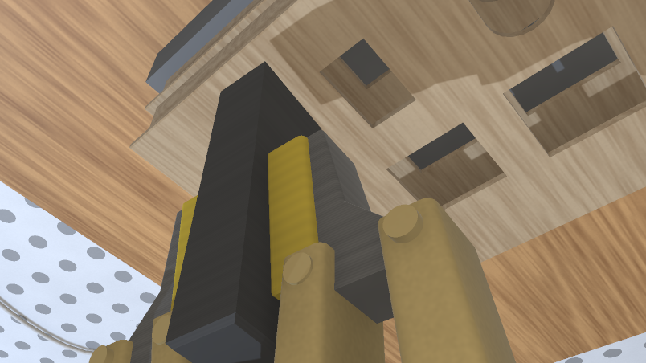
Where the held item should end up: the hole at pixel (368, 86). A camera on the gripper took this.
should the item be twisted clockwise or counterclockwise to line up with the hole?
counterclockwise
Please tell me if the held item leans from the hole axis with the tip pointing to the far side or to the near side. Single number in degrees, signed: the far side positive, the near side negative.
0
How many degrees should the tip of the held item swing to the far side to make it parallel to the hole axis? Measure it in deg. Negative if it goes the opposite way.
0
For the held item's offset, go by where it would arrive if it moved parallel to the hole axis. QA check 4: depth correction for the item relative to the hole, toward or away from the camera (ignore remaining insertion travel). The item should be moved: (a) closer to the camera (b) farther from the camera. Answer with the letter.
b
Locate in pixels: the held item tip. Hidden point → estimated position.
(272, 108)
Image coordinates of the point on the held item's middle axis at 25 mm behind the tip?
(266, 180)
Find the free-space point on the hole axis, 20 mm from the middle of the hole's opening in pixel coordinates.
(375, 134)
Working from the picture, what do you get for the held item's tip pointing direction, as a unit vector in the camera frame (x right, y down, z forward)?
[0.06, -0.67, 0.74]
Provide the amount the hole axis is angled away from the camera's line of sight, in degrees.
31
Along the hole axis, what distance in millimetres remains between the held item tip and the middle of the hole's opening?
13.5 mm
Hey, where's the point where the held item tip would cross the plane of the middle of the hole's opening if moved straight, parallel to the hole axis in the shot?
(274, 78)
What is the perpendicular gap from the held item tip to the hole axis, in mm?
22.7
